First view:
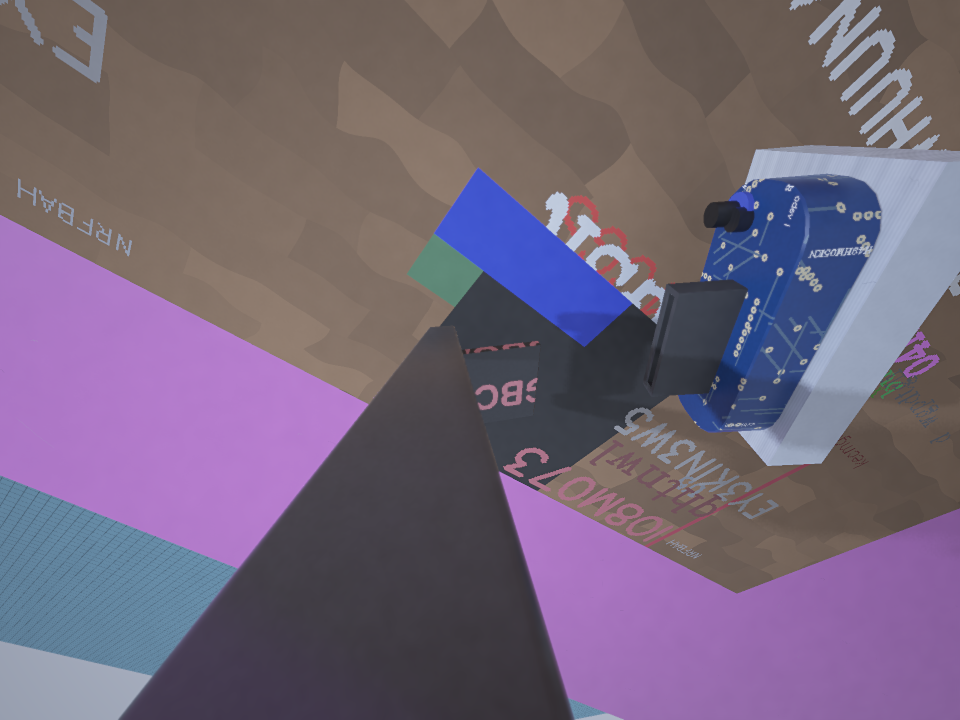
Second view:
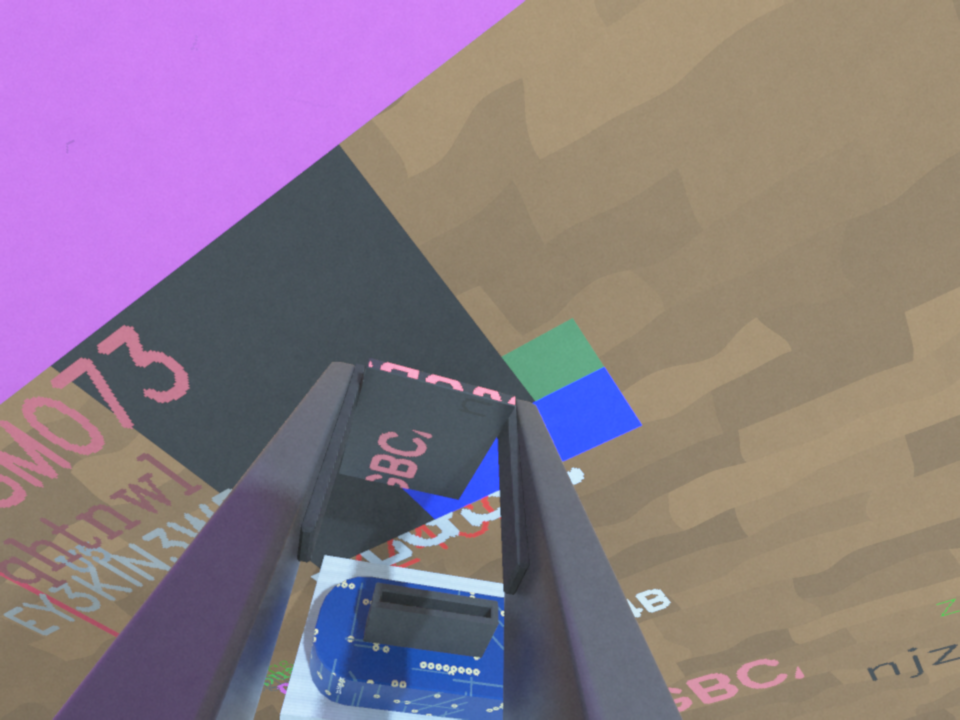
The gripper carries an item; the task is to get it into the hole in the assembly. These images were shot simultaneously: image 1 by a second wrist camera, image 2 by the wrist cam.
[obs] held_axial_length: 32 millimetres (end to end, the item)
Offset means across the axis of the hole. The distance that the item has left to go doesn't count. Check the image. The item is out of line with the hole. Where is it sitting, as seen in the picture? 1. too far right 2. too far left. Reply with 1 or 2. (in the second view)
2
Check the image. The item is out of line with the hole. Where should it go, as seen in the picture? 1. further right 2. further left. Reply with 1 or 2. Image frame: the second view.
1
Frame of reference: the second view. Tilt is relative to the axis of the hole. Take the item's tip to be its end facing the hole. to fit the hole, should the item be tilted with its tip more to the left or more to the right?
right
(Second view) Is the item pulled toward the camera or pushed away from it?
pushed
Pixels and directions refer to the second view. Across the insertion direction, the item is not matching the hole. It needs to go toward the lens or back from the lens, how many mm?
Toward the lens, 4.4 mm.
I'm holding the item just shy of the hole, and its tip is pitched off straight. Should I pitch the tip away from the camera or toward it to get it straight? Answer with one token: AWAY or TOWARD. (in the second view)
TOWARD
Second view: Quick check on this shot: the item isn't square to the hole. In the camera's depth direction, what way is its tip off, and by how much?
Away from the camera, 12°
